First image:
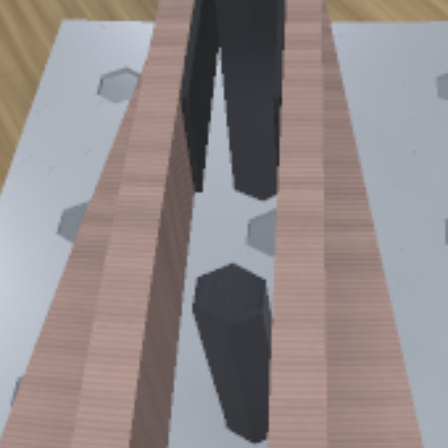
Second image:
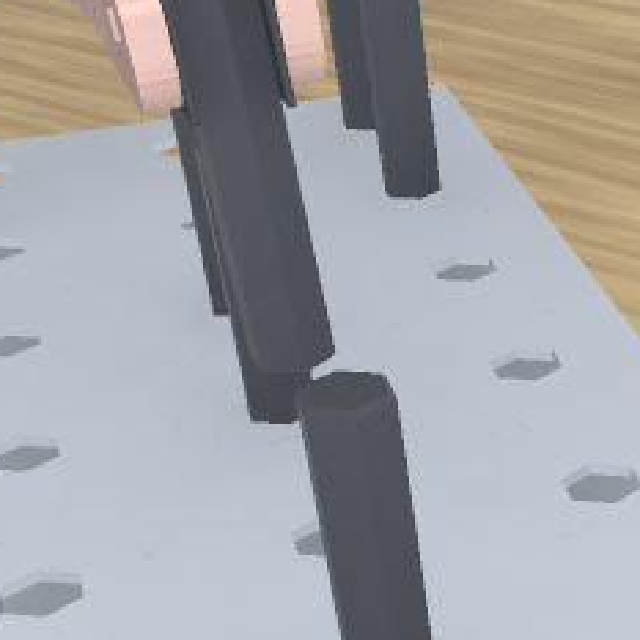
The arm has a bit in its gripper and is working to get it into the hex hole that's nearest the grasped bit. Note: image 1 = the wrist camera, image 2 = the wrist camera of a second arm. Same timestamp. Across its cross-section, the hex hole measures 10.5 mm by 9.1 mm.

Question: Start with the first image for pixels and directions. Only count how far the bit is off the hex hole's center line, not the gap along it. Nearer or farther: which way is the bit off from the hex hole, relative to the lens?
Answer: Nearer
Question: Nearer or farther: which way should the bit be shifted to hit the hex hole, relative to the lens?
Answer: Farther
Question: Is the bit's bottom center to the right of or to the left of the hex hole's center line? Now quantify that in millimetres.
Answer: left, 0.7 mm
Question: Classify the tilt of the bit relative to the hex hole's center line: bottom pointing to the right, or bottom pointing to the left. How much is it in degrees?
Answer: left, 2°
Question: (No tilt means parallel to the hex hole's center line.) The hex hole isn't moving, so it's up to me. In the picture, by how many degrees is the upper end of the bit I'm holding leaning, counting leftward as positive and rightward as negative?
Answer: -2°
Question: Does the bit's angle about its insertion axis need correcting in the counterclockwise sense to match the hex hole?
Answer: No.
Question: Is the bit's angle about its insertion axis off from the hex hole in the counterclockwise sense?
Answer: Yes.
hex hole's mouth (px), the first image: [274, 232]
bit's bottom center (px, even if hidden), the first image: [262, 178]
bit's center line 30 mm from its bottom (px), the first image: [251, 36]
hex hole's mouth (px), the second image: [332, 535]
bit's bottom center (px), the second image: [294, 358]
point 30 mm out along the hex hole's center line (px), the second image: [288, 294]
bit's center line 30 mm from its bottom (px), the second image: [230, 85]
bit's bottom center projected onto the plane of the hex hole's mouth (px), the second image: [323, 517]
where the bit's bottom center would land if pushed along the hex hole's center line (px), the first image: [273, 254]
